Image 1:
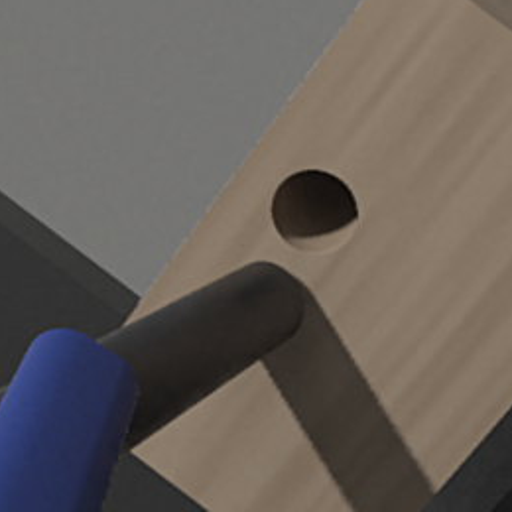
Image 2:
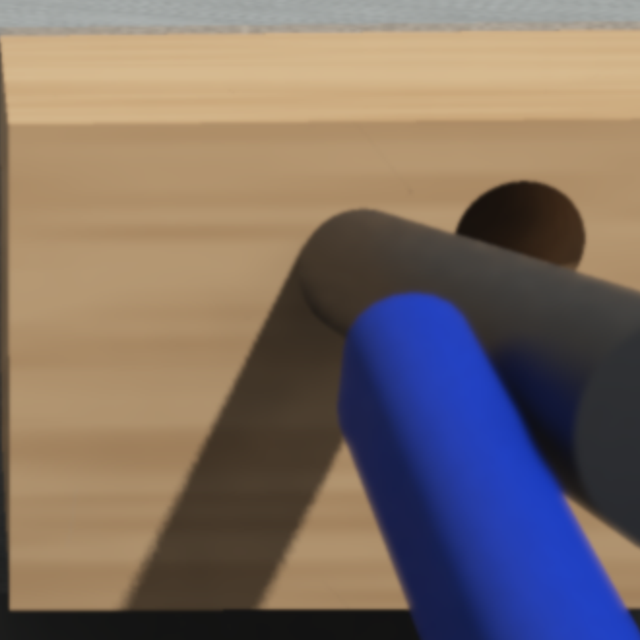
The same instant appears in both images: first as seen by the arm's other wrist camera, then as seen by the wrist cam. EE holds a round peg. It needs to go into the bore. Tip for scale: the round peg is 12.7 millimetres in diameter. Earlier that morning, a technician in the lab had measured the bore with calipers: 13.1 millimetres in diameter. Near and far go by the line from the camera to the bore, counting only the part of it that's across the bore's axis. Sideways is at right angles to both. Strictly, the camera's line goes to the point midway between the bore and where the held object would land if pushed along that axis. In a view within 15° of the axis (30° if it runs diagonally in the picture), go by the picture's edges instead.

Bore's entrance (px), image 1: (314,212)
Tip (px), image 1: (264,303)
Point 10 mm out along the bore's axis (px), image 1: (302,235)
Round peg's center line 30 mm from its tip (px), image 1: (165,363)
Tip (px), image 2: (363,273)
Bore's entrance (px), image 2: (519,243)
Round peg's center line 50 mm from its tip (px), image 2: (528,354)
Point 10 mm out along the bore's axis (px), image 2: (554,279)
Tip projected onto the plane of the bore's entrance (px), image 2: (359,267)
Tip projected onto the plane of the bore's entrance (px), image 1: (267,298)
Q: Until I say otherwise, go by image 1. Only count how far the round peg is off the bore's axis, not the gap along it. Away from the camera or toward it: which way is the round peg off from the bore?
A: away
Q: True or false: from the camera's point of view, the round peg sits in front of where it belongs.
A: False
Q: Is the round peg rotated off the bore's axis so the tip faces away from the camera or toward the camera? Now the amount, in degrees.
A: Away, 1°
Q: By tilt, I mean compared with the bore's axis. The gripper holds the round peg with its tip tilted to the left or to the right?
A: The tip is tilted to the right.
